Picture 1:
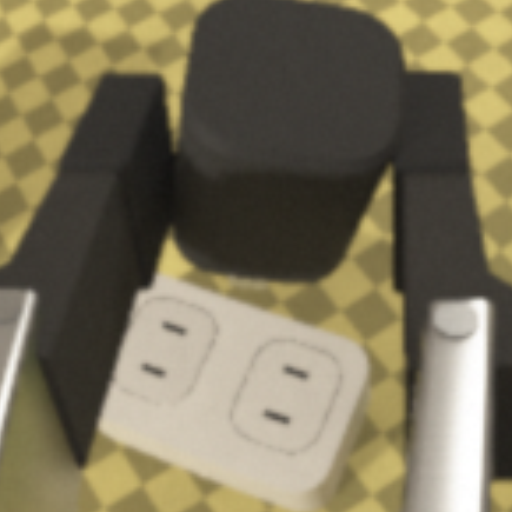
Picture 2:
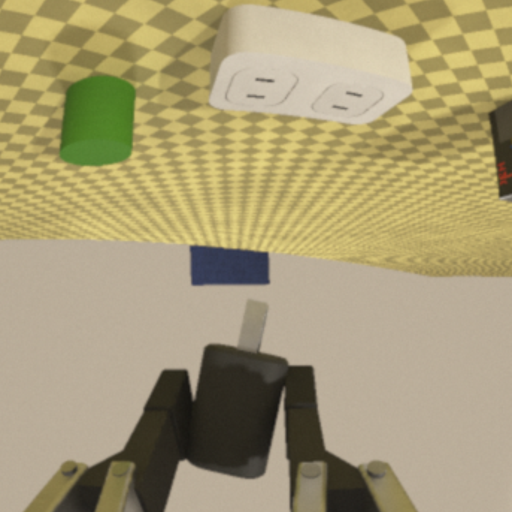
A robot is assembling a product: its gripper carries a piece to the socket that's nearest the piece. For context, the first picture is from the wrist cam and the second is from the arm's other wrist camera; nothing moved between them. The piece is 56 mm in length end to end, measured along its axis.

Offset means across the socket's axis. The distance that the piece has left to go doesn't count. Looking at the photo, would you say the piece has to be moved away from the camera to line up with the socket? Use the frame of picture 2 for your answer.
Yes
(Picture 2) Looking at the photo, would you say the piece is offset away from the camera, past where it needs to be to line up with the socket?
No
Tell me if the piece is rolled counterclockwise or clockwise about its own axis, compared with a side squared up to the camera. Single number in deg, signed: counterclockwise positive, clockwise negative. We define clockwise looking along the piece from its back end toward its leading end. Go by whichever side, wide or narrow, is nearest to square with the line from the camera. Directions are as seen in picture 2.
5
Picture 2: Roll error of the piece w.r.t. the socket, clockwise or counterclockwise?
Counterclockwise
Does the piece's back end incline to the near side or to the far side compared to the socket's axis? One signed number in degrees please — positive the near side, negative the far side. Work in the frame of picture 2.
4
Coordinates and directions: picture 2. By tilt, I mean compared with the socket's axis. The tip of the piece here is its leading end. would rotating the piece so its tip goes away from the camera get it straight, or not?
no
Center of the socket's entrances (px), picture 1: (286, 394)
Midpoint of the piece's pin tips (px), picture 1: (250, 250)
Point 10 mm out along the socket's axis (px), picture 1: (282, 380)
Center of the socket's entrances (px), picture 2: (260, 88)
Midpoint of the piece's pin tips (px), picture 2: (259, 301)
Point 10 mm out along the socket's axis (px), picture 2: (260, 111)
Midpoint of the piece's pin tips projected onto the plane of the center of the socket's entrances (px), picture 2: (253, 86)
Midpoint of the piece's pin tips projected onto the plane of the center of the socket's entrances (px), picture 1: (294, 403)
